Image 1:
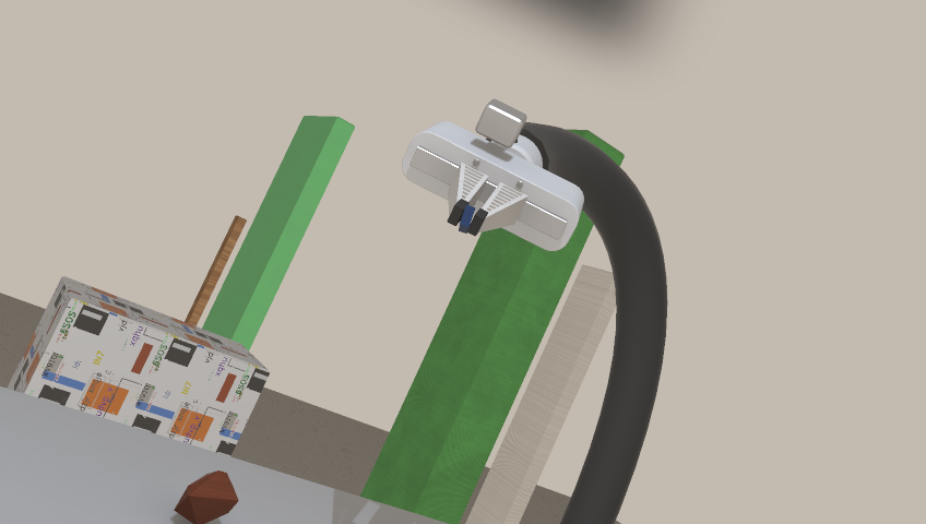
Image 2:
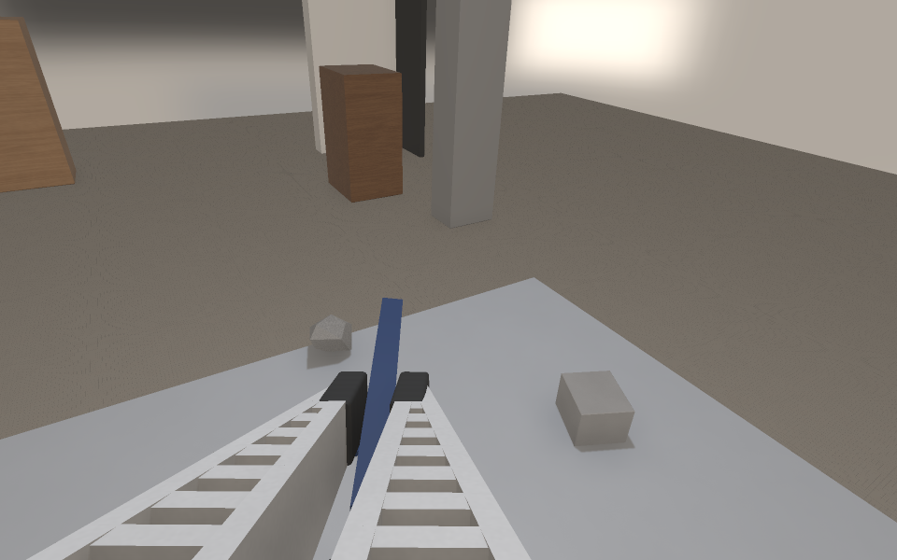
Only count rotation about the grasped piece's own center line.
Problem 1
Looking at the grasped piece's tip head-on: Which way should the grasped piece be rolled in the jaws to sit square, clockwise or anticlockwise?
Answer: clockwise

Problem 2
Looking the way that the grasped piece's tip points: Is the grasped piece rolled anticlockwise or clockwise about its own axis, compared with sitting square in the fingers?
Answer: clockwise

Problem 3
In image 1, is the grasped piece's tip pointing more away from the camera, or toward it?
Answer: toward

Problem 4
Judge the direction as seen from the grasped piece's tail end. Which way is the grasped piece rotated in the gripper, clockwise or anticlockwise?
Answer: clockwise

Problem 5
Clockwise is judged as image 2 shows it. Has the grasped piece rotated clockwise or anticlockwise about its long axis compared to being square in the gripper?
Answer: clockwise
